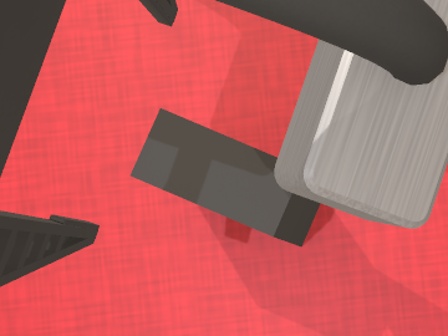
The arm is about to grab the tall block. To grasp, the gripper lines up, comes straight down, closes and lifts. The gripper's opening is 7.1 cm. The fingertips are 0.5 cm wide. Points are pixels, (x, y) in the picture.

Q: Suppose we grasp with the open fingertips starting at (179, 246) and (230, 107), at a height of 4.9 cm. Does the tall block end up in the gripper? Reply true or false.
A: true
